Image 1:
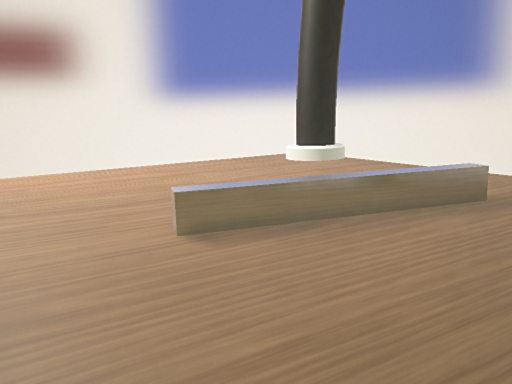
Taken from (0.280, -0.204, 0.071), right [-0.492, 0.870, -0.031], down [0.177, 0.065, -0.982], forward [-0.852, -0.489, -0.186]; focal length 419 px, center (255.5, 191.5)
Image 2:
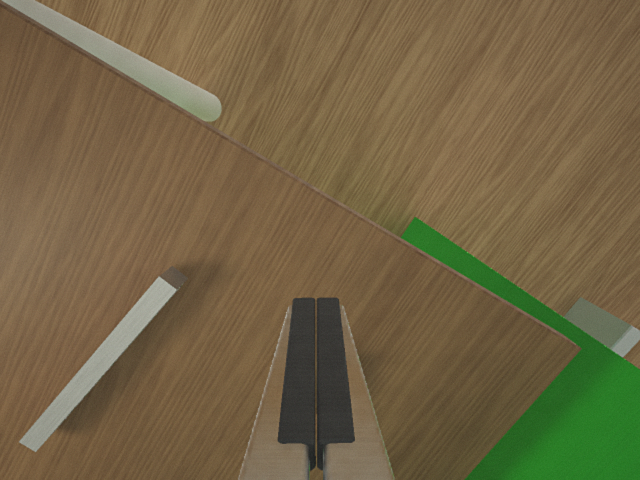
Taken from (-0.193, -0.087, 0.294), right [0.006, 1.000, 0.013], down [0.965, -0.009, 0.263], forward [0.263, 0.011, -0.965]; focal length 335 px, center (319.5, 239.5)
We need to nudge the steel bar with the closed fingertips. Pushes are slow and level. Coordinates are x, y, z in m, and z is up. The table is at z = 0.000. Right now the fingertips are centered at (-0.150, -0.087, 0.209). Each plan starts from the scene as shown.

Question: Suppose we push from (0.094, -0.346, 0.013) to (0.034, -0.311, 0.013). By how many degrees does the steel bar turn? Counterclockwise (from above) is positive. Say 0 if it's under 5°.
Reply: 0

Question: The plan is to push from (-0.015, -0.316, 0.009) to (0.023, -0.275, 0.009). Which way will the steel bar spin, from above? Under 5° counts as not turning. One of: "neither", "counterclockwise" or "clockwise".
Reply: counterclockwise

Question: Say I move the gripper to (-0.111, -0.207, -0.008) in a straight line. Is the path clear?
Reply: No.
